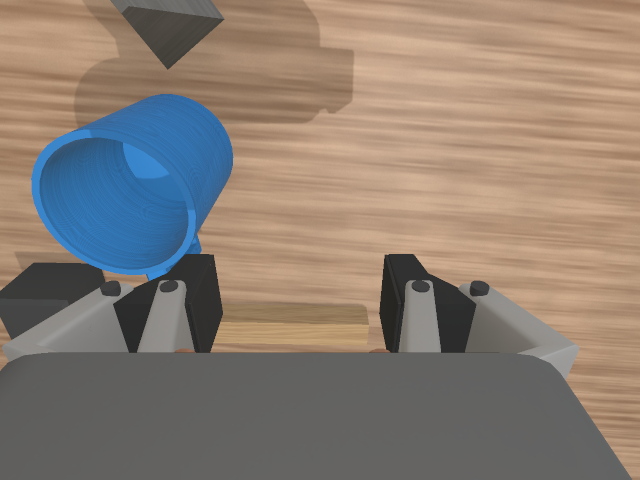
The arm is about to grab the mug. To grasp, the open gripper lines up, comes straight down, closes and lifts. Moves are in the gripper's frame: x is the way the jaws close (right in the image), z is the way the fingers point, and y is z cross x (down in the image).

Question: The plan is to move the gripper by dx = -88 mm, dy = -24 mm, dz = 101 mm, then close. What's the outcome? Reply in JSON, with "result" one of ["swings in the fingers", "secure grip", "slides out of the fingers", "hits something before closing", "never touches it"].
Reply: {"result": "hits something before closing"}

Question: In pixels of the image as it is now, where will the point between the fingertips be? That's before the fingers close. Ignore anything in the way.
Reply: [136, 131]

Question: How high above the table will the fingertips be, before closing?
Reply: 52 mm
